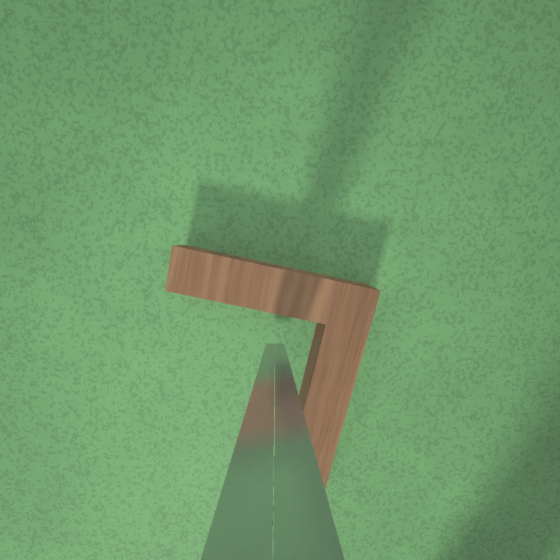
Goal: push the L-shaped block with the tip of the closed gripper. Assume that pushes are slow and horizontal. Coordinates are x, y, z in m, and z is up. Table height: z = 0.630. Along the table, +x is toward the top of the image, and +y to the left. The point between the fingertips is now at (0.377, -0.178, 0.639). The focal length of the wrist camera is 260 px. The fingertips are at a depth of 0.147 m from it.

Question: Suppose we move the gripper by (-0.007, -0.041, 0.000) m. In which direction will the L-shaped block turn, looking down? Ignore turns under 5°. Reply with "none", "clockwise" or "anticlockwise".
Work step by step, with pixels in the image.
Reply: The push goes from (275, 346) to (347, 357).
In the image, it goes mostly right.
The center of mass is at (297, 351).
The push's line passes through the center of mass.
Pushing right, through the center of mass, slides it with almost no turn.
Answer: none
